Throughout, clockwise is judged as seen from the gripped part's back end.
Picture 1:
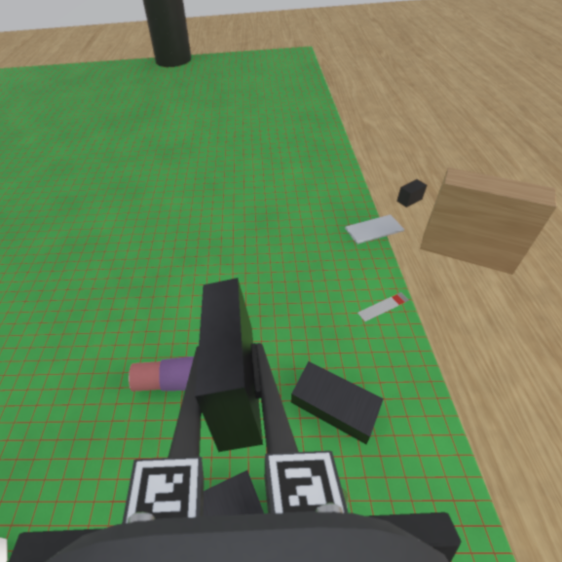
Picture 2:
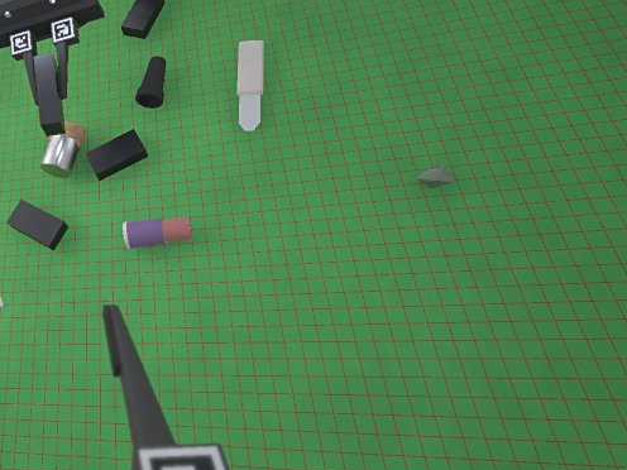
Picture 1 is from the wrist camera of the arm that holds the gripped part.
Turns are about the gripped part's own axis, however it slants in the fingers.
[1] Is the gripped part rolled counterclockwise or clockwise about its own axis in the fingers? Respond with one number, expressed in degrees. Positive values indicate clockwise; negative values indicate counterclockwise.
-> -12
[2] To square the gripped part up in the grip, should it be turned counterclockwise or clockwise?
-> clockwise
